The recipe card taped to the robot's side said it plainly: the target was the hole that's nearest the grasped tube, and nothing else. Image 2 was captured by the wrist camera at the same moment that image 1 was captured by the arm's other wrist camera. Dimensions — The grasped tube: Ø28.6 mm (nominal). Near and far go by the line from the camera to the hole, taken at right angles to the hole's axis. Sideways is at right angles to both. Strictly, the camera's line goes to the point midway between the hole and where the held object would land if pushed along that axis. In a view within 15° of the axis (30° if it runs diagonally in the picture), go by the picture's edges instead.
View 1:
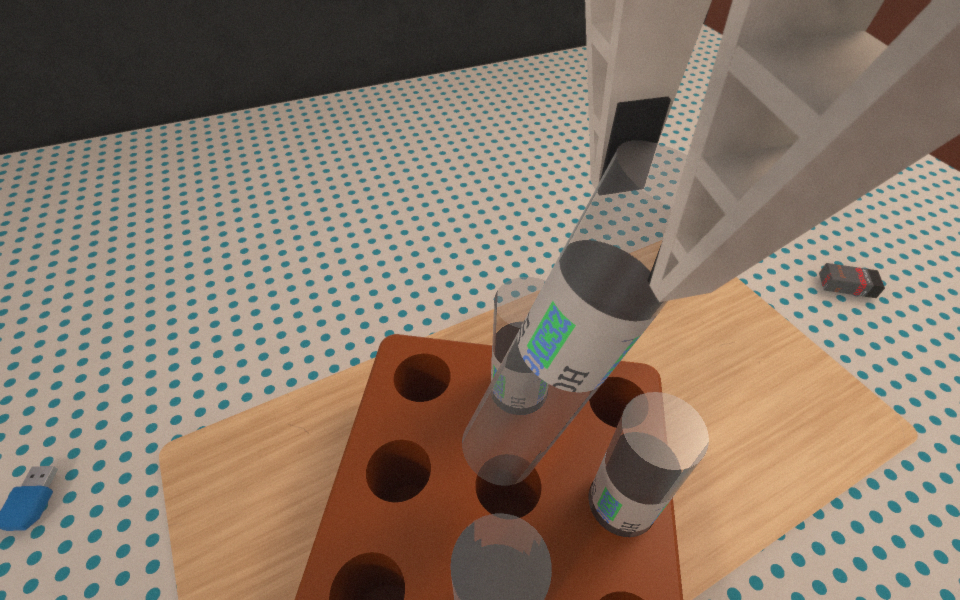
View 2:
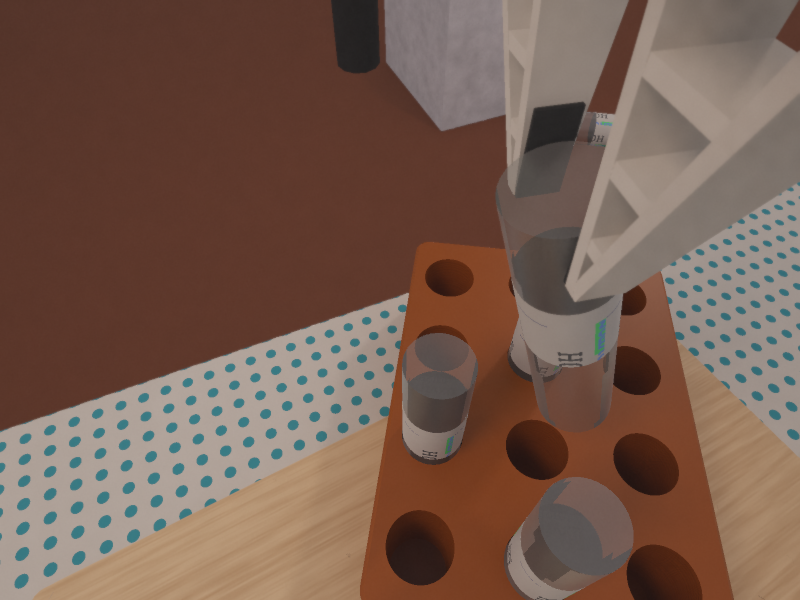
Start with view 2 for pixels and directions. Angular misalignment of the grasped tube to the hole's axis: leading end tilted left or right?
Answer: Right
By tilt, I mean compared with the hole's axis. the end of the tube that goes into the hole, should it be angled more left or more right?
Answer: left
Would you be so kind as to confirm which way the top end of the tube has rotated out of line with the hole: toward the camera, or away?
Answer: Toward
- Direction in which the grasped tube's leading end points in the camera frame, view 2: [0.29, 0.53, 0.79]
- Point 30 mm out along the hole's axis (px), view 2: (551, 422)
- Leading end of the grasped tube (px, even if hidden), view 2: (573, 398)
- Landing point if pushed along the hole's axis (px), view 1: (494, 494)
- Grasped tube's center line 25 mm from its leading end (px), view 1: (521, 414)
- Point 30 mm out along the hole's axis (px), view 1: (511, 456)
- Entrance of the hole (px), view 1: (508, 485)
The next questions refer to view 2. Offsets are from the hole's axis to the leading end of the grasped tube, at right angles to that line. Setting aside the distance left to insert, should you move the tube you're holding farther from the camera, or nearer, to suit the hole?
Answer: Nearer
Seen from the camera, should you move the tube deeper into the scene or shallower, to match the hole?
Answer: Shallower
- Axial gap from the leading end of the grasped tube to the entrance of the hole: 44 mm
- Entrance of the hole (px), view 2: (536, 448)
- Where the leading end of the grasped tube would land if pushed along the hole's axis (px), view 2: (548, 440)
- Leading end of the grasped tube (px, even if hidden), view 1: (498, 449)
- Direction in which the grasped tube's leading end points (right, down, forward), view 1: [-0.29, 0.67, 0.68]
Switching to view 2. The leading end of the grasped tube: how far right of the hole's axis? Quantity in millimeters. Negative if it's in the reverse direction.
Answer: 3
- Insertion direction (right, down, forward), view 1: [-0.01, 0.66, 0.75]
